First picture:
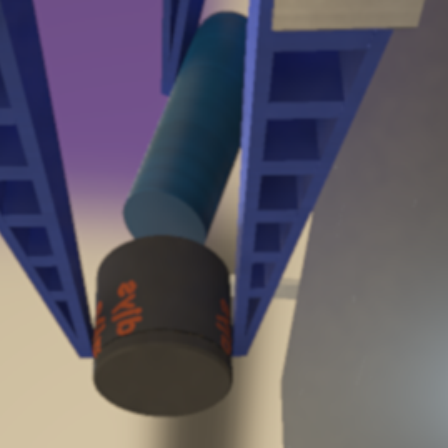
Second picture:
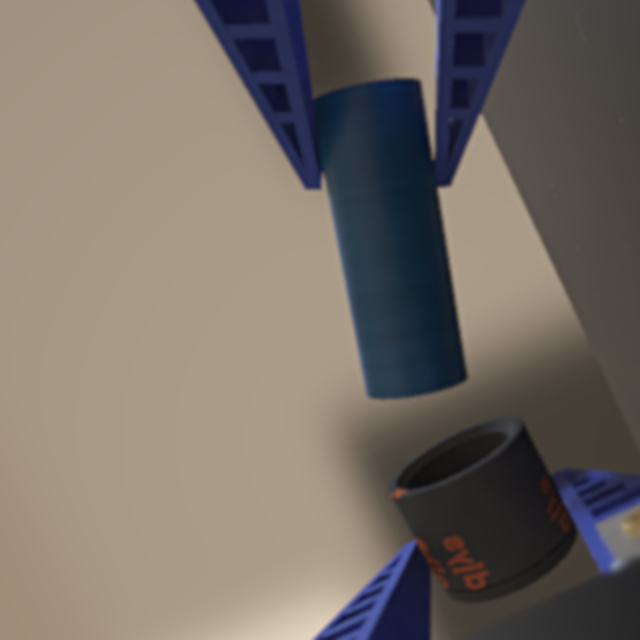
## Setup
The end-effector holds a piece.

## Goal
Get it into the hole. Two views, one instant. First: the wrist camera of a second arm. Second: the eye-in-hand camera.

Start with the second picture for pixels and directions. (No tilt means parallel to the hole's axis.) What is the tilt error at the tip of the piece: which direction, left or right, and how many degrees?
Left, 18°
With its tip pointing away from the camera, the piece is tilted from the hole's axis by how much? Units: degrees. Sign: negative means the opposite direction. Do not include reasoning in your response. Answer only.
1
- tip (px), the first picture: (164, 227)
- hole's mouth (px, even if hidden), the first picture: (163, 283)
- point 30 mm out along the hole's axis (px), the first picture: (164, 173)
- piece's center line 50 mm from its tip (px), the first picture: (227, 67)
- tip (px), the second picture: (417, 386)
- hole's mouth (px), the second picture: (453, 454)
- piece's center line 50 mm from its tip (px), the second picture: (370, 117)
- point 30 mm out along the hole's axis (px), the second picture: (381, 321)
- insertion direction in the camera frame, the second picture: [0.48, 0.85, 0.22]
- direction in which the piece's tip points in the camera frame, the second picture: [0.18, 0.95, 0.25]
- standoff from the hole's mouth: 15.6 mm
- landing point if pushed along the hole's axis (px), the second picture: (453, 453)
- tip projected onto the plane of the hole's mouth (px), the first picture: (163, 285)
